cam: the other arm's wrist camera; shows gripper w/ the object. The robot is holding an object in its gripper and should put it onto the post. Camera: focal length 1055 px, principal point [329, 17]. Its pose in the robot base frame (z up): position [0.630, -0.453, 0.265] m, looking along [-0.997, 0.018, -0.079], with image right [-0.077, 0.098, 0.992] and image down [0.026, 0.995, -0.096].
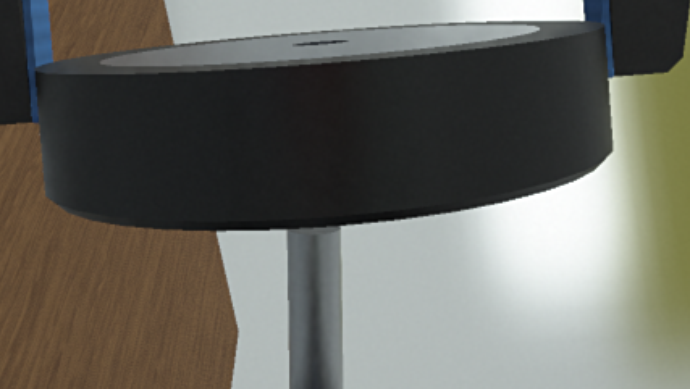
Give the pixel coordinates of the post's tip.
[313, 228]
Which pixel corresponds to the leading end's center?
[329, 165]
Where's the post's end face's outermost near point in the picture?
[313, 234]
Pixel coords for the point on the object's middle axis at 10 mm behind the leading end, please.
[320, 46]
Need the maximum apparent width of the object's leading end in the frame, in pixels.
566
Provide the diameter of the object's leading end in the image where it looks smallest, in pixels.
101
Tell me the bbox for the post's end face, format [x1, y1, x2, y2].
[287, 222, 340, 234]
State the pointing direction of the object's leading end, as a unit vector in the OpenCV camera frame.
[0.08, 1.00, 0.03]
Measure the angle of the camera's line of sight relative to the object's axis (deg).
80.2
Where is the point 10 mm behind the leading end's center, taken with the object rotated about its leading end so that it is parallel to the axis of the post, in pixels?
[327, 46]
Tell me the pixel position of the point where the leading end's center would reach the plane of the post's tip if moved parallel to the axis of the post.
[330, 226]
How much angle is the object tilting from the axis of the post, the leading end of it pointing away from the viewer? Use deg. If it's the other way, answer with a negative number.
+0.3
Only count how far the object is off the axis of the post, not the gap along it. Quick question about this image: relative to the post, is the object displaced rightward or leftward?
It's displaced rightward.
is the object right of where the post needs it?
yes
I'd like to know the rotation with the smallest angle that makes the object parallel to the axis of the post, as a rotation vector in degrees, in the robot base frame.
[-3, 0, -1]
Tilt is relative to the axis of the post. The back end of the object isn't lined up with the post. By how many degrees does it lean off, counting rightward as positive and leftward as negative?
-3.5°
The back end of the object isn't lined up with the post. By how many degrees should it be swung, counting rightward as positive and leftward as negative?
+3.5°
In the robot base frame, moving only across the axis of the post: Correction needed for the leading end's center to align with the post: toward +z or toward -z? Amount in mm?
1.3 mm -z
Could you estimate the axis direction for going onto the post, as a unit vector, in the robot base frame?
[0.00, 1.00, -0.08]
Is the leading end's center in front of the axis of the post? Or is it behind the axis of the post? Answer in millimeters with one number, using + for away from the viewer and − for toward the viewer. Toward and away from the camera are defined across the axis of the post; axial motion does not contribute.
+0.6
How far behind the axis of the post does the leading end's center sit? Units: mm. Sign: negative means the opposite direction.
+0.6
